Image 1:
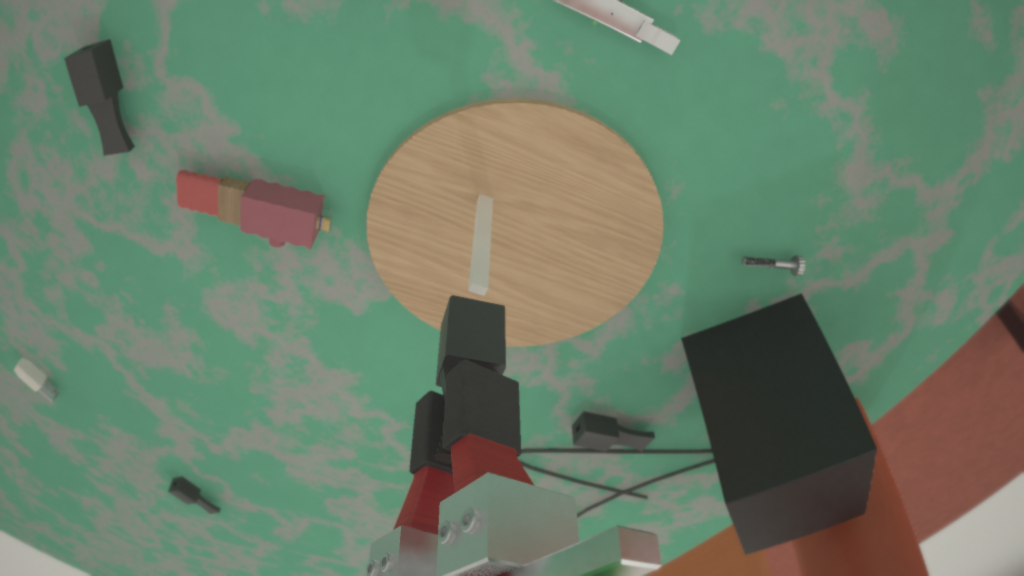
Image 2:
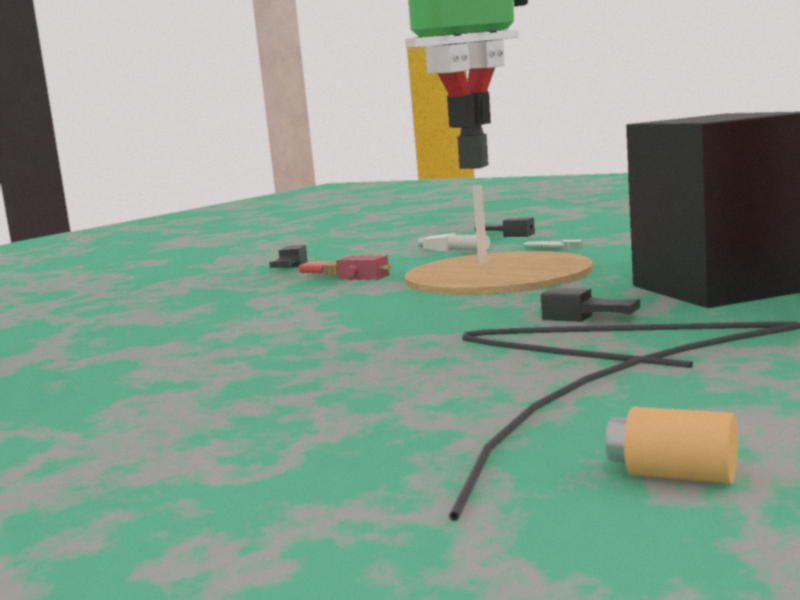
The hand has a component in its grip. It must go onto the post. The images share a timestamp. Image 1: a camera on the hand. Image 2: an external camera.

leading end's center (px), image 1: (472, 316)
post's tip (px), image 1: (478, 289)
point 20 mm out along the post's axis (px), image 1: (475, 336)
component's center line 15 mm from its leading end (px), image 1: (470, 356)
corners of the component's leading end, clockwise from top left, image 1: (450, 293), (506, 304), (492, 336), (440, 326)
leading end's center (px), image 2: (474, 167)
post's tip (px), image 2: (477, 185)
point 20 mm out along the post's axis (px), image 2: (474, 155)
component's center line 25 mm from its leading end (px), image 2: (471, 129)
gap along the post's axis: 12 mm
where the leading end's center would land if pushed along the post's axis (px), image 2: (475, 185)
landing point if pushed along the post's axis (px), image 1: (474, 288)
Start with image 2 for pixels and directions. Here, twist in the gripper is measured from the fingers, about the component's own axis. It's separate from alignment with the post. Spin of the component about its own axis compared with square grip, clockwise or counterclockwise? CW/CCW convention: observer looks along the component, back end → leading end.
counterclockwise
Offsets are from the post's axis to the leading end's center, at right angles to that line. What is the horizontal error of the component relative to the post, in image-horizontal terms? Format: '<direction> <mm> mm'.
left 1 mm
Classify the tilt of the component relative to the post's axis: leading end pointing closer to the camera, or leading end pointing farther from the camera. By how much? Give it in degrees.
farther, 3.5 degrees
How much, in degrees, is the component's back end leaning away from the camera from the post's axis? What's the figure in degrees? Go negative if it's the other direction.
-3.5
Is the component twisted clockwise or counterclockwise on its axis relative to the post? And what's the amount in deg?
counterclockwise, 5.8 degrees
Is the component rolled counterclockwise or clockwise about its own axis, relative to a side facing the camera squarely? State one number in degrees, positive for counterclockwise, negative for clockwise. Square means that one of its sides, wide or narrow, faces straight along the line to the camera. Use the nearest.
-23.4
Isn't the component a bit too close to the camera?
No
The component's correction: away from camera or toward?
Toward the camera.
